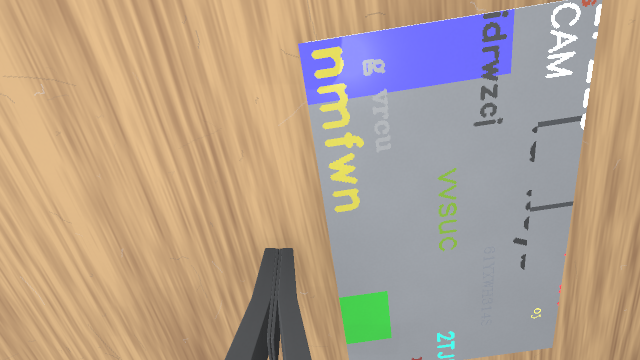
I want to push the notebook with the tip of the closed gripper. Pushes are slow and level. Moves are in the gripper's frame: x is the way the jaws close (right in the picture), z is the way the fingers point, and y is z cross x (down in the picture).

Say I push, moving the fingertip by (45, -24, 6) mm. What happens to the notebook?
It slides, and turns clockwise by about 10° (seen from above).

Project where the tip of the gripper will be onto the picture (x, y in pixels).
(405, 208)

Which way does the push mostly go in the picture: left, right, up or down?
right

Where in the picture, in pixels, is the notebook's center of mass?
(444, 218)

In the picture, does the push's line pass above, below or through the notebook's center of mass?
Above it
